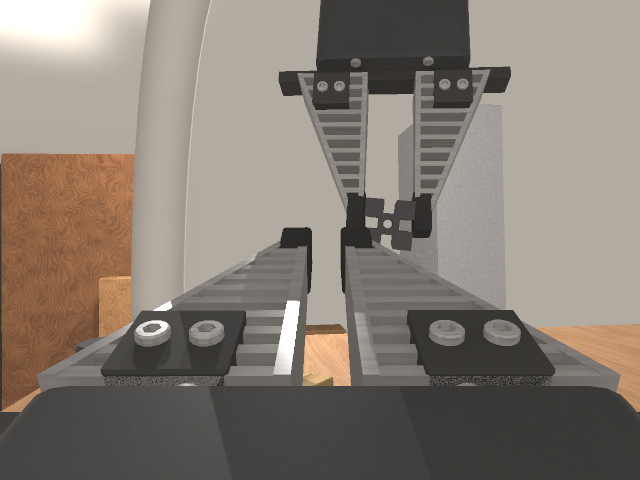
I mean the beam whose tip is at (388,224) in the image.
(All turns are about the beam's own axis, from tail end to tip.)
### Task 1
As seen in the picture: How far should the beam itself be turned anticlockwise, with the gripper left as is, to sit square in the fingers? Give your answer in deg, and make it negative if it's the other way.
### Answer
4
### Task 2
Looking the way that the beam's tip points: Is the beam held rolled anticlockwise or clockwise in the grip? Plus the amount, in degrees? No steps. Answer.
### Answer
Anticlockwise, 4 degrees
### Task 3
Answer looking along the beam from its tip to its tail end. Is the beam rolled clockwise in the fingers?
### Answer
Yes
